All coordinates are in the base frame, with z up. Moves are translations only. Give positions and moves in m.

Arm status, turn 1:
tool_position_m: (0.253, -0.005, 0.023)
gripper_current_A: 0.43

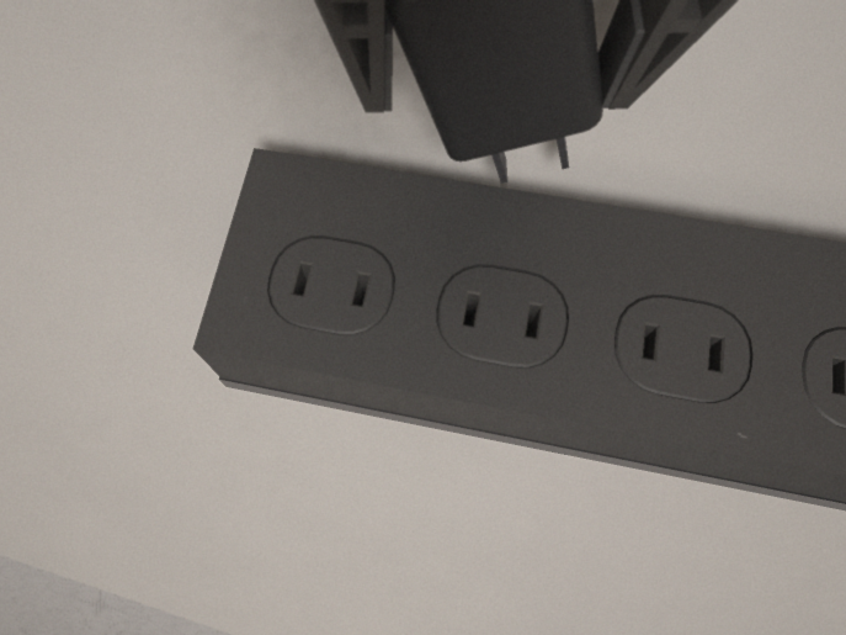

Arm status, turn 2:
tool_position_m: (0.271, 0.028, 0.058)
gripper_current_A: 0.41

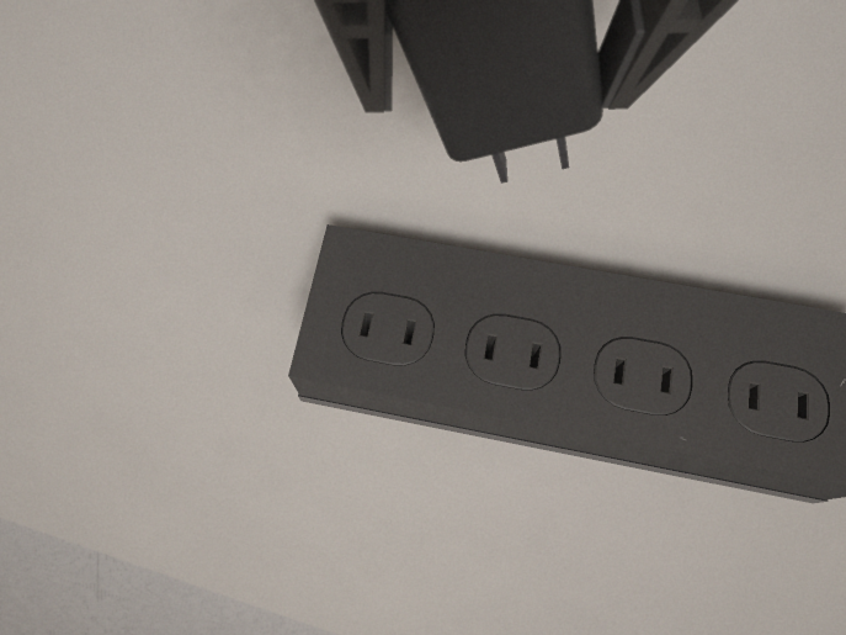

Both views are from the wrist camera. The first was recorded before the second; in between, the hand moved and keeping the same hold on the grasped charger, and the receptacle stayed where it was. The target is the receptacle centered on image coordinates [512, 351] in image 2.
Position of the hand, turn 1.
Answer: (0.253, -0.005, 0.023)
